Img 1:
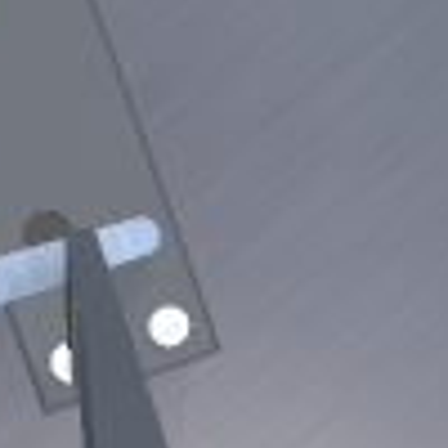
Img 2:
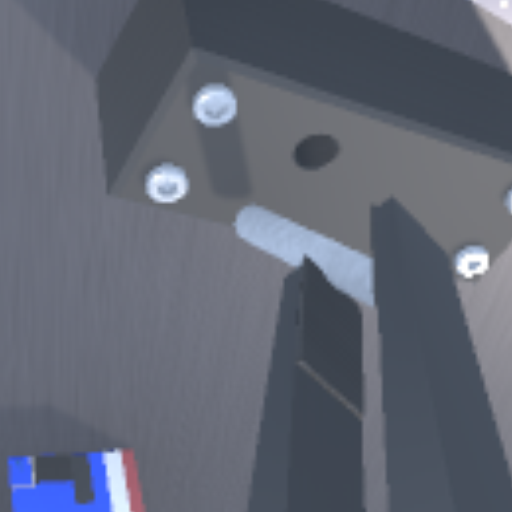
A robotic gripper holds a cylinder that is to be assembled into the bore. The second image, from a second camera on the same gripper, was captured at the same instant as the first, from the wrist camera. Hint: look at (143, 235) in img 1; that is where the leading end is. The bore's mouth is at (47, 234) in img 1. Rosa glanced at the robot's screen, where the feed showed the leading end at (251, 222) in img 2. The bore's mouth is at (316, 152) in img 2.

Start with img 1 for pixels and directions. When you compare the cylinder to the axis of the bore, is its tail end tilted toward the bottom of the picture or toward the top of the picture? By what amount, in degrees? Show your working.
Leading end at (143, 235)
30 mm back along its center line: (7, 278)
If it were straight, that would be at (175, 234)
The difference has a component of 44.9 px toward the bottom of the picture
At about 10.2 px/mm, that's 44.9 / 10.2 = 4.4 mm
Its tail end leans asin(4.4 / 30) = 8° that way, so its leading end points toward the top of the picture
Final answer: 8° down

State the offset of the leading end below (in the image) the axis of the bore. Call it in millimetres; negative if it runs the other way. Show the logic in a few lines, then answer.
Leading end at (143, 235), bore at (47, 234)
Gap along the axis ≈ 3.1 mm
Pushed straight in, it lands at (140, 235)
Its miss has a component of 1.5 px toward the bottom of the picture
Scale that way ≈ 8.08 px/mm
Offset = 1.5 / 8.08 = 0.2 mm
Final answer: 0.2

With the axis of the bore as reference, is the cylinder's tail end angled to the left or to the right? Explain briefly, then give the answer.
Leading end at (143, 235)
30 mm back along its center line: (7, 278)
If it were straight, that would be at (175, 234)
The difference has a component of 165.5 px to the left
At about 10.18 px/mm, that's 165.5 / 10.18 = 16.3 mm
Its tail end leans asin(16.3 / 30) = 33° that way, so its leading end points to the right
Final answer: Left
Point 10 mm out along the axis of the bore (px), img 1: (49, 233)
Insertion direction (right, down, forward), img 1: [-0.01, -0.05, 1.00]
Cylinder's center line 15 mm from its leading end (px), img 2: (311, 252)
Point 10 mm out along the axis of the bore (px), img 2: (335, 209)
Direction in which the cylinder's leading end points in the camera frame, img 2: [-0.64, -0.15, 0.75]
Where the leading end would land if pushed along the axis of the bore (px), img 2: (246, 205)

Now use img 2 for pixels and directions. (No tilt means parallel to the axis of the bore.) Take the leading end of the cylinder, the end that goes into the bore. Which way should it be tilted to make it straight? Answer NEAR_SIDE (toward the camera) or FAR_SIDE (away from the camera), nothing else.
NEAR_SIDE

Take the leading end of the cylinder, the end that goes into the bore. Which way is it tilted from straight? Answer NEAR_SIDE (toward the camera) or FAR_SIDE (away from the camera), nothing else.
FAR_SIDE

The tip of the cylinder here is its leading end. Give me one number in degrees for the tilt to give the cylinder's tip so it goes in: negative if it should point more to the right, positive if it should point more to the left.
-24°
